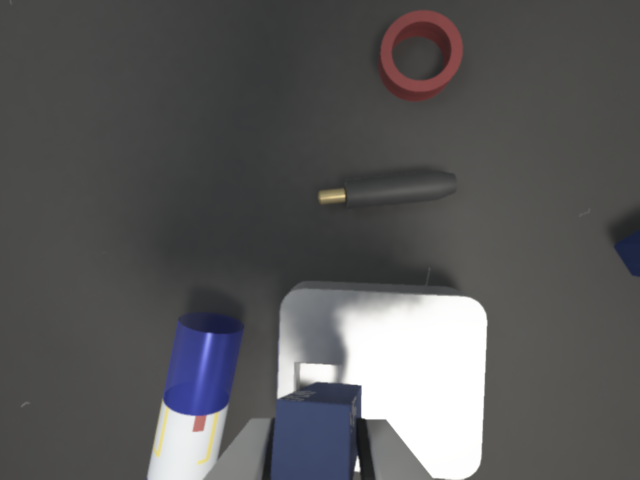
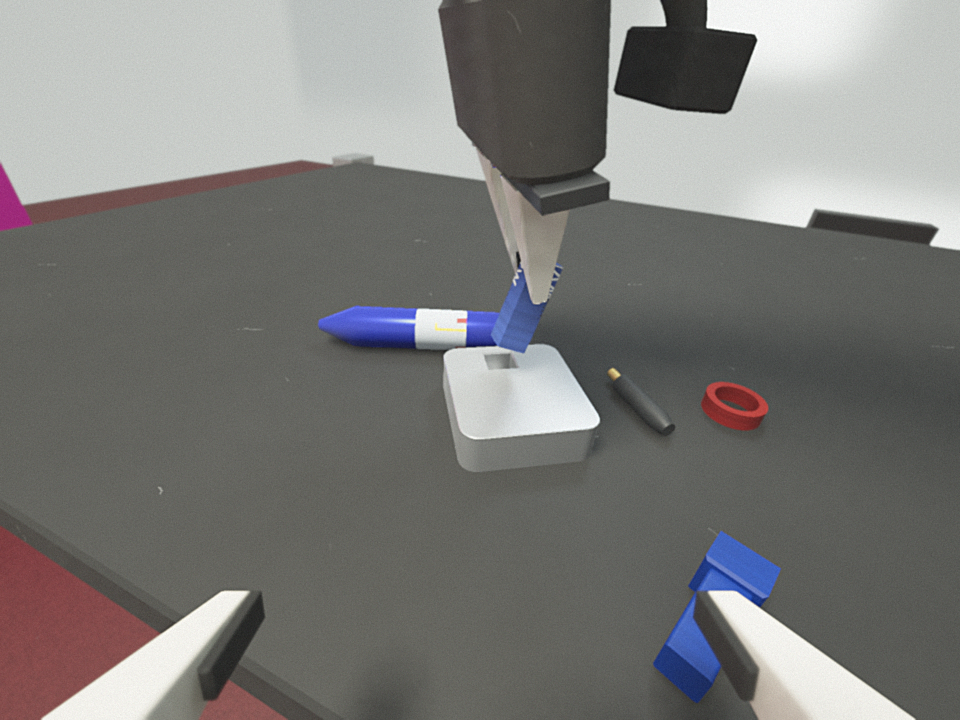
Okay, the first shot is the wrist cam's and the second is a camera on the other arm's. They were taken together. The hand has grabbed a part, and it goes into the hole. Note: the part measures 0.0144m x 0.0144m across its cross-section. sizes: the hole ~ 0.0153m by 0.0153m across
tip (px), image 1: (338,408)
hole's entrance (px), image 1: (317,386)
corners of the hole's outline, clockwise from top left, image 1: (296,364), (339,366), (337,409), (294,406)
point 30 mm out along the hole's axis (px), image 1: (308,438)
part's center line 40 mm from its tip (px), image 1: (315,438)
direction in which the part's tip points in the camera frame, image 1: [0.17, 0.32, 0.93]
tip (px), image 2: (507,344)
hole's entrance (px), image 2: (500,360)
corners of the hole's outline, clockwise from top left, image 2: (483,353), (510,351), (517,367), (489,369)
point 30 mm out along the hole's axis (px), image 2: (505,309)
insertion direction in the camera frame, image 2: [-0.06, 0.84, 0.55]
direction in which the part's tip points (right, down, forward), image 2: [-0.36, 0.86, 0.36]
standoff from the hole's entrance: 14.5 mm
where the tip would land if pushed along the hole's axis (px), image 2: (504,368)
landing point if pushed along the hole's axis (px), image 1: (339,386)
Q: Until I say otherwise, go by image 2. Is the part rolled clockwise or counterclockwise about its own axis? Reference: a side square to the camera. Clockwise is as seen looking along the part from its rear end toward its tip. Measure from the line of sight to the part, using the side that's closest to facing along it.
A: counterclockwise
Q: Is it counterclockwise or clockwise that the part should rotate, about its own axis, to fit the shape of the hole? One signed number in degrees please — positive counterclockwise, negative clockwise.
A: -1
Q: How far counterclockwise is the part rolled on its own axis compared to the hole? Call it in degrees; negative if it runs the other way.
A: +1
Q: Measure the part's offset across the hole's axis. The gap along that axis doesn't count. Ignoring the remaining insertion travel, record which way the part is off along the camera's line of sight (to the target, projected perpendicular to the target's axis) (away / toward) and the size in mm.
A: Toward, 7.4 mm
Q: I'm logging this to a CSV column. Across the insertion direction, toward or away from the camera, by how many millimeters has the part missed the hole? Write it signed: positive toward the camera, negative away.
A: 7.4
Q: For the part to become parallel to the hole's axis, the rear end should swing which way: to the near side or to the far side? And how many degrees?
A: near side, 12°
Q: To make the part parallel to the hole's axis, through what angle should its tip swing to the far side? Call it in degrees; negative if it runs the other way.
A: +12
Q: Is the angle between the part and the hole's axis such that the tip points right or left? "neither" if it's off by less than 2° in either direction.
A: left
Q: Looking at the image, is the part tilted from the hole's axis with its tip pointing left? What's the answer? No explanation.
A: yes
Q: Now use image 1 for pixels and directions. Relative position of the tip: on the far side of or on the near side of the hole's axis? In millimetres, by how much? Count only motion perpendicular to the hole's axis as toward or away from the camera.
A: near side, 1.0 mm
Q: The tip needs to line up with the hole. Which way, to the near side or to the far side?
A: far side
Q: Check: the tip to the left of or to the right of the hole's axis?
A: right
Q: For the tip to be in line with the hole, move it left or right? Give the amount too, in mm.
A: left, 7.8 mm
